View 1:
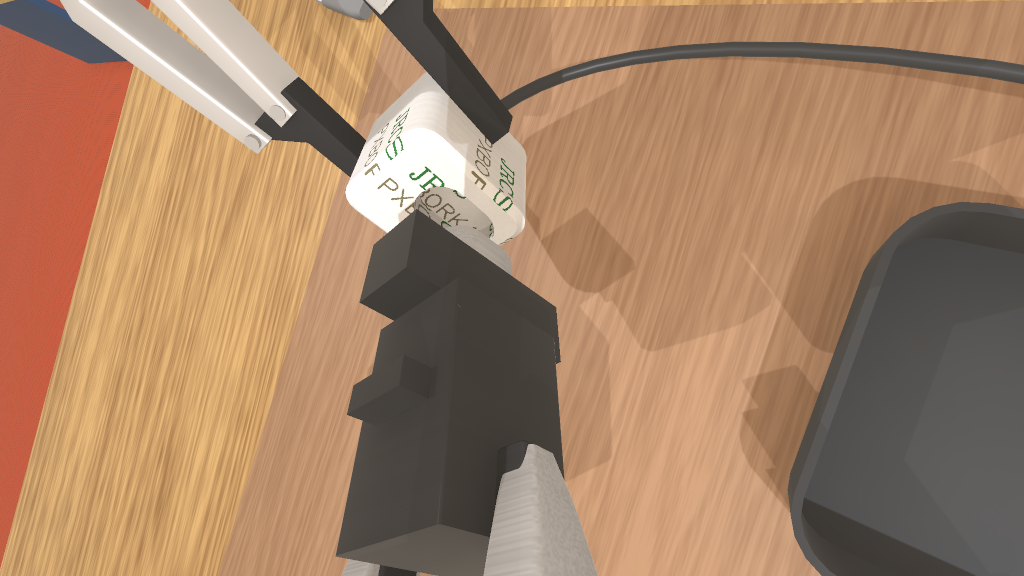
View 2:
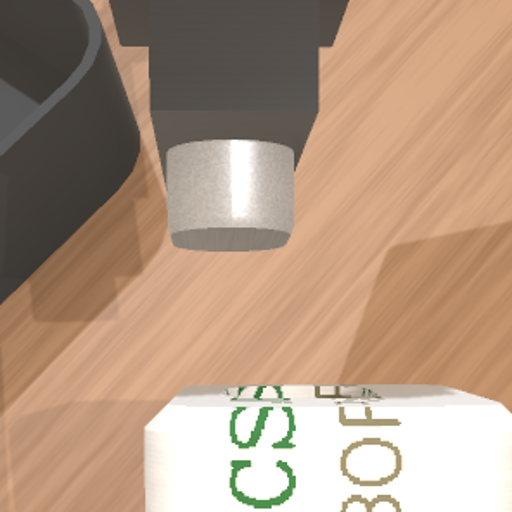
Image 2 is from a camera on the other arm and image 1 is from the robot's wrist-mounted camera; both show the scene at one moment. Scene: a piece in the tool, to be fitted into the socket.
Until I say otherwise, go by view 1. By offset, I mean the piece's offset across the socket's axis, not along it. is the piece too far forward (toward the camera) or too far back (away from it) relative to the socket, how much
too far forward, 4.8 mm

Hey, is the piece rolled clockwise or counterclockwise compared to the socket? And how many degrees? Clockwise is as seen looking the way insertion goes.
counterclockwise, 2°

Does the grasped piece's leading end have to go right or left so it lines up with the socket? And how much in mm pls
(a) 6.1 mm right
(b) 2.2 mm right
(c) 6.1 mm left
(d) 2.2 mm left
c

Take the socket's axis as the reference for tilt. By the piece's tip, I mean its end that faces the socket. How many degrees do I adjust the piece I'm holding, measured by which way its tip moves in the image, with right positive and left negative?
3°

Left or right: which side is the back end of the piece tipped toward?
Right

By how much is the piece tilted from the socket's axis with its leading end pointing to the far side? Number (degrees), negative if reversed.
-2

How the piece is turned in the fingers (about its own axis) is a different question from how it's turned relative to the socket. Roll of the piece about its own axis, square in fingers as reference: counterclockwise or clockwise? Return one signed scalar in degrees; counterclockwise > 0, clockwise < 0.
0
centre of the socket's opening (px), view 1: (454, 220)
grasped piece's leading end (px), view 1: (473, 252)
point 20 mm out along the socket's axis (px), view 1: (446, 270)
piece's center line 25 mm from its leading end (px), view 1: (468, 332)
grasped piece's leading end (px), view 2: (230, 240)
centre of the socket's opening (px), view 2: (298, 391)
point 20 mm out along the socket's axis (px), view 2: (298, 210)
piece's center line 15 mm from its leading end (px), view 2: (229, 104)
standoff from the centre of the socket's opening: 16.9 mm
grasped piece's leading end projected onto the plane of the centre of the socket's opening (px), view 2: (230, 390)
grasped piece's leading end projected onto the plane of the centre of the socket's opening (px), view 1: (478, 211)
